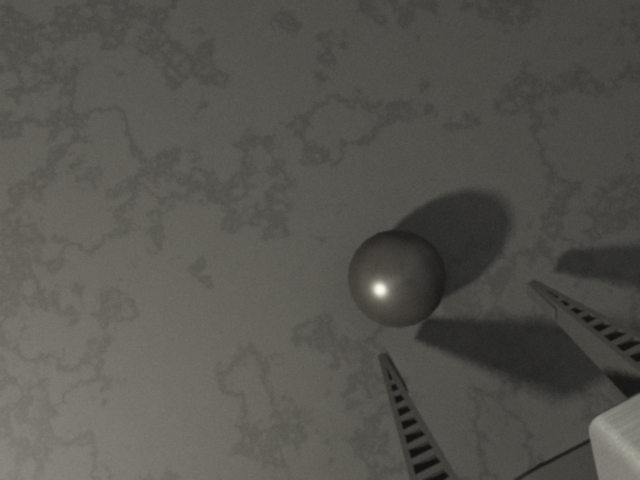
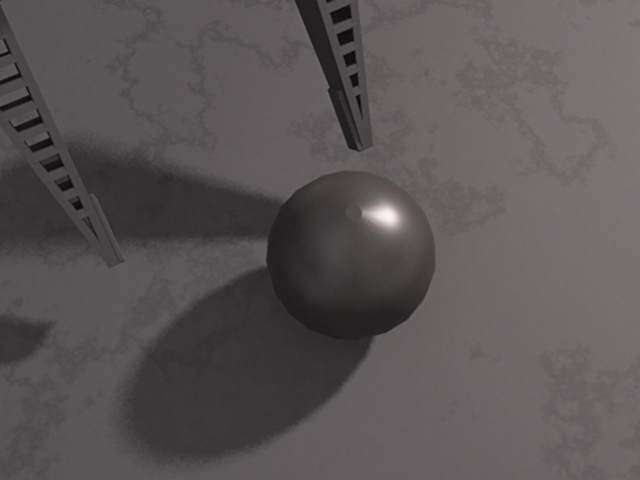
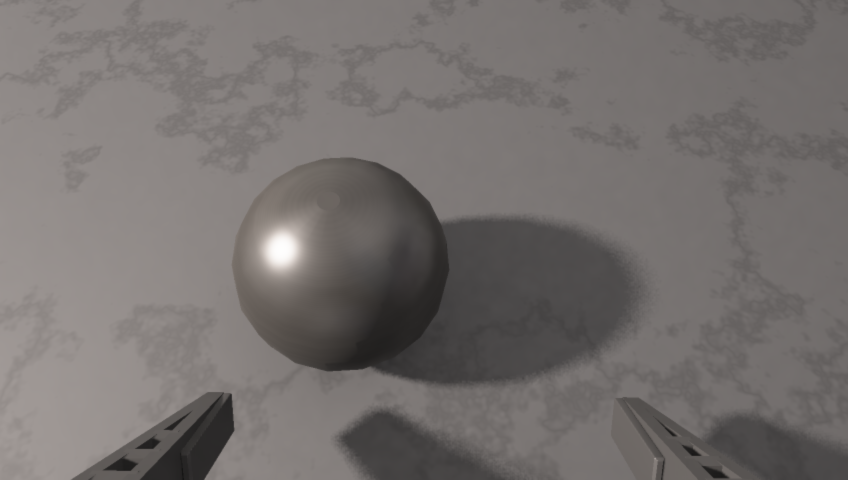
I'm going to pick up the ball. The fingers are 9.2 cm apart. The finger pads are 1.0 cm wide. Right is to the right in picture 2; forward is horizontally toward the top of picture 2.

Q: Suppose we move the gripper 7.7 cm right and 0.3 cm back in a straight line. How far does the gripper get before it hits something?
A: About 4.9 cm
